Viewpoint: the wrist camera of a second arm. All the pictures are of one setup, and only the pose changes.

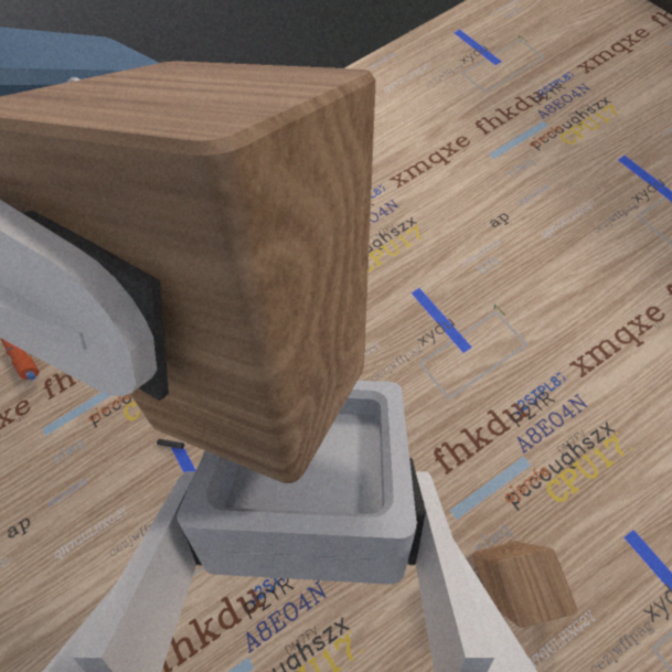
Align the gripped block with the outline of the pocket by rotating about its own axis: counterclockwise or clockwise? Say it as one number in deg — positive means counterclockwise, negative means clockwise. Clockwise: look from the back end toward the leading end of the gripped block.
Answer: +21

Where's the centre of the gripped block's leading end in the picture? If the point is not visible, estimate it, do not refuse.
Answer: [264, 394]

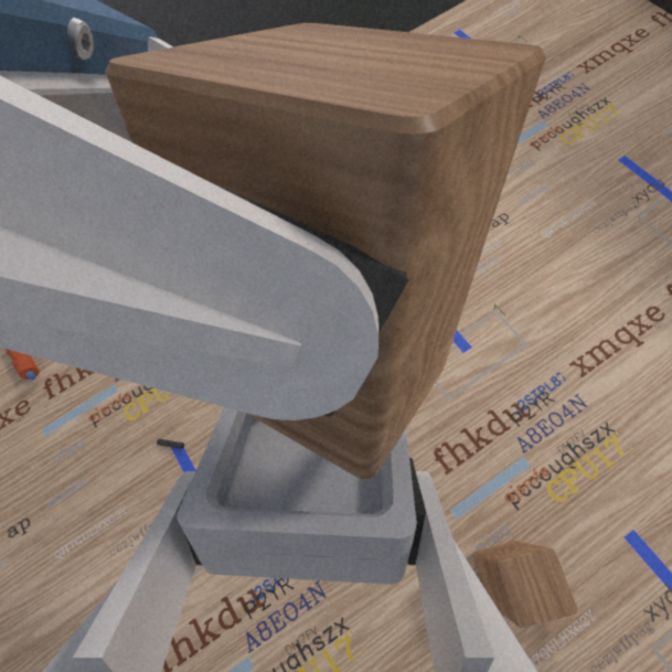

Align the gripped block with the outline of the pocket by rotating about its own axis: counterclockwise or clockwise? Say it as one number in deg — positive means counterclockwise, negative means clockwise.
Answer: +29

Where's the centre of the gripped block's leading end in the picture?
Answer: [339, 382]

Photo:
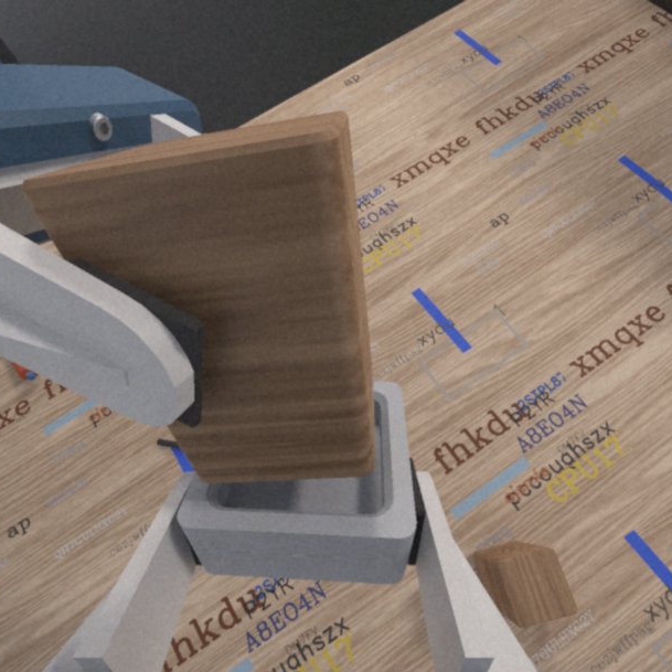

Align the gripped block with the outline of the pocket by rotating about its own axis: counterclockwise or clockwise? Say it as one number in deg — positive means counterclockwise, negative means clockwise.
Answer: 0

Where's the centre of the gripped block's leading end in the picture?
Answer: [296, 418]

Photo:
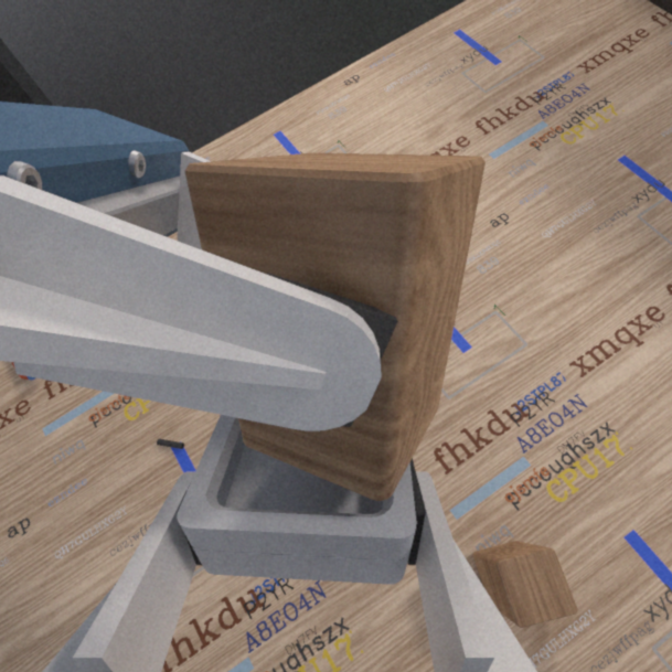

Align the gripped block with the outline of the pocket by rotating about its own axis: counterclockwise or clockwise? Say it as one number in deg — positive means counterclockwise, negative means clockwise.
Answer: +25

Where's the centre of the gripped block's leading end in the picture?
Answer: [346, 424]

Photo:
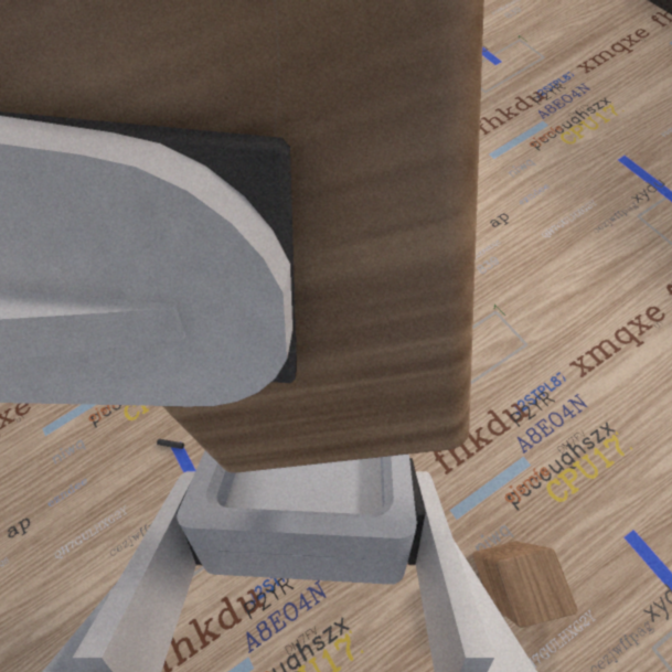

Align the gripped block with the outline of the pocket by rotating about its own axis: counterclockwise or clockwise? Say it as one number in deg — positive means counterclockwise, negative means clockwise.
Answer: -1

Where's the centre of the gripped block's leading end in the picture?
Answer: [340, 371]
